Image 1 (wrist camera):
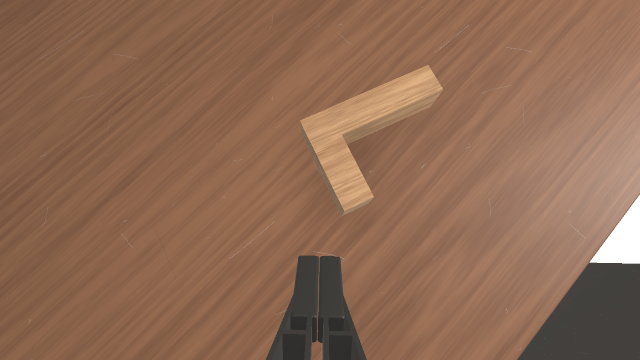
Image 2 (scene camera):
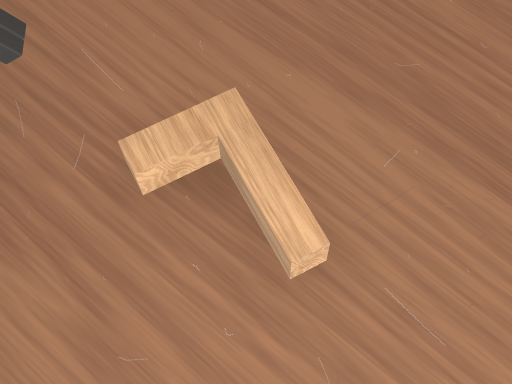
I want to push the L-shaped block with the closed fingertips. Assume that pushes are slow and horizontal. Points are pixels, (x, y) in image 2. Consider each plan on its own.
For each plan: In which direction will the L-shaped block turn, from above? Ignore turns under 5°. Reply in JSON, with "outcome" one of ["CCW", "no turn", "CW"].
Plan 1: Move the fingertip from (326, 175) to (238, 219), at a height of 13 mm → {"outcome": "CW"}
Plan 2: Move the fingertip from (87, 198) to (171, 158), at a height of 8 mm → {"outcome": "CW"}
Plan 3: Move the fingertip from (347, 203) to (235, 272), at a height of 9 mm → {"outcome": "CW"}
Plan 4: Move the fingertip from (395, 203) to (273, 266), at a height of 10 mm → {"outcome": "CW"}
